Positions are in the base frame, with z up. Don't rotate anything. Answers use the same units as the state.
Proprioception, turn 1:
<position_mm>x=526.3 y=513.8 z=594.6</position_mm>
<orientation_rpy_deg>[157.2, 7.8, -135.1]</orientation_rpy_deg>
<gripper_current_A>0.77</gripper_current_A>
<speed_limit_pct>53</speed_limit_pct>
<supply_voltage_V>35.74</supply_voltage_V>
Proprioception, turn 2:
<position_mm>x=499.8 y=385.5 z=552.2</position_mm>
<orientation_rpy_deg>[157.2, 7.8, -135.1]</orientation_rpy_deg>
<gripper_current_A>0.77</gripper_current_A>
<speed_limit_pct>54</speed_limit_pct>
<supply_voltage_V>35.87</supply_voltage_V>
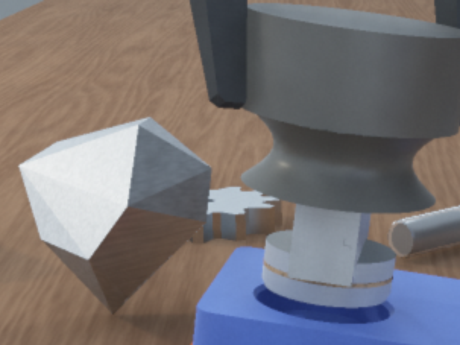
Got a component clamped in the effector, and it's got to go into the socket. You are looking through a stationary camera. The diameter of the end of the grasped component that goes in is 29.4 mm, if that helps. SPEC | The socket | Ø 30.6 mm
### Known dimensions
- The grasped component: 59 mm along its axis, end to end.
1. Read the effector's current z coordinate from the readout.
552.2

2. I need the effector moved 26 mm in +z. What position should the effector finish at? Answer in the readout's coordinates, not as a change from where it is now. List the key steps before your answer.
Now at x=499.8 y=385.5 z=552.2
Move by x=0.0 y=0.0 z=26.0
x: 499.8 + 0.0 = 499.8
y: 385.5 + 0.0 = 385.5
z: 552.2 + 26.0 = 578.2
So: x=499.8 y=385.5 z=578.2

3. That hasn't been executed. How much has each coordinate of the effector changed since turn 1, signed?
x=-26.5 y=-128.3 z=-42.4
